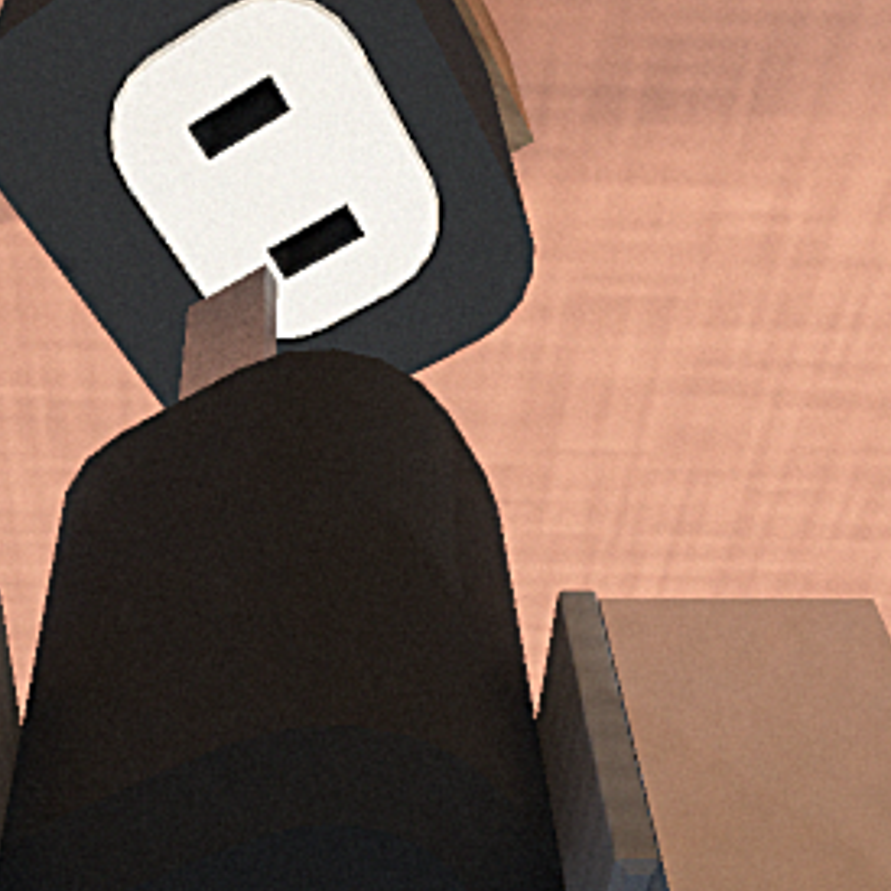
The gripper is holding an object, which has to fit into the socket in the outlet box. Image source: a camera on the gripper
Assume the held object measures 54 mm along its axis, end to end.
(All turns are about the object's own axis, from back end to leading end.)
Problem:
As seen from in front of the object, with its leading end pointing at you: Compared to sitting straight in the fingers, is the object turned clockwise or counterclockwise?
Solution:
clockwise
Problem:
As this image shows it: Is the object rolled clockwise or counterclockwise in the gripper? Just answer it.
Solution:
counterclockwise
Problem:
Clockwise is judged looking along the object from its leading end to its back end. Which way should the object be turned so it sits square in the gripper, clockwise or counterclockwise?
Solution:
counterclockwise
